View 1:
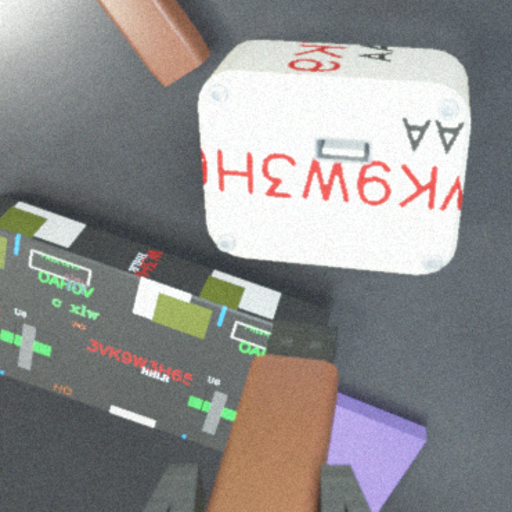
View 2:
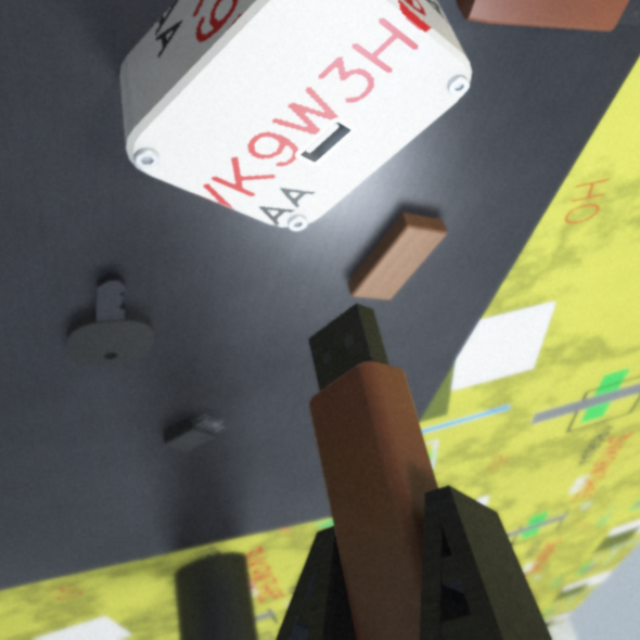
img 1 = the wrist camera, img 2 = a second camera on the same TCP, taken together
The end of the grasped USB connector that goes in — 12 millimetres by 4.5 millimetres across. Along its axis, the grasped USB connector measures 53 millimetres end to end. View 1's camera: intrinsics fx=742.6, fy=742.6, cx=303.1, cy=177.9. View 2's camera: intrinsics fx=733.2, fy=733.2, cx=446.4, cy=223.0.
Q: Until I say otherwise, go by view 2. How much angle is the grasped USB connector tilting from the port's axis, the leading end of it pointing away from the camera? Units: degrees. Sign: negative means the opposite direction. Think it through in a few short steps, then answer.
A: Leading end at [340, 323]
30 mm back along its center line: [383, 493]
If it were straight, that would be at [386, 492]
The difference has a component of 0.4 px nearer to the camera
At about 2.15 px/mm, that's 0.4 / 2.15 = 0.2 mm
Its tail end leans asin(0.2 / 30) = 0° that way
=> 0
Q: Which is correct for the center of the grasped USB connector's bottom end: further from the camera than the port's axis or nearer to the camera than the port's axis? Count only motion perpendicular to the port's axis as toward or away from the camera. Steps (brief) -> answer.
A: View 2: leading end at [340, 323], port at [325, 142]
View 1: leading end at [306, 332], port at [342, 150]
Let g be the gap along the axis, d the offset away from view 2's camera, and s the offset to the right in view 2
s ≈ -7.0 mm
In view 2 it looks 30.2 mm out along the axis: 0.72 g + 0.7 d + 0.02 s = 30.2
In view 1 it looks 34.1 mm out along the axis: 0.45 g - 0.82 d - 0.36 s = 34.1
Solving: g = 51.9 mm, d = -10.0 mm
=> Nearer
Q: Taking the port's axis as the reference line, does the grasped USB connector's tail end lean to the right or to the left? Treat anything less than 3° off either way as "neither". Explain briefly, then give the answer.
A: Leading end at [340, 323]
30 mm back along its center line: [383, 493]
If it were straight, that would be at [386, 492]
The difference has a component of 3.4 px to the left
At about 6.87 px/mm, that's 3.4 / 6.87 = 0.5 mm
Its tail end leans asin(0.5 / 30) = 1° that way, so its leading end points to the right
=> neither
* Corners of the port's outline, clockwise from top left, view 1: [316, 138], [369, 142], [368, 162], [316, 158]
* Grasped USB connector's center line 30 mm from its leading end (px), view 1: [275, 464]
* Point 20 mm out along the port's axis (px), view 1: [331, 191]
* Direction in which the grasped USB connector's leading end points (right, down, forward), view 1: [0.16, -0.48, 0.86]
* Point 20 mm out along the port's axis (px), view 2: [346, 208]
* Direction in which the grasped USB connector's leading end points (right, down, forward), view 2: [-0.29, -0.76, 0.58]
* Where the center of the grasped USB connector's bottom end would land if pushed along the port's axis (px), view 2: [285, 119]
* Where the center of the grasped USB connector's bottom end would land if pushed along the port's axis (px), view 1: [340, 194]
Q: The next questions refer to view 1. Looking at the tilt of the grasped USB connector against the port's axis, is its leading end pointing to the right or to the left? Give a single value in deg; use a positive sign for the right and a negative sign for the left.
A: -1
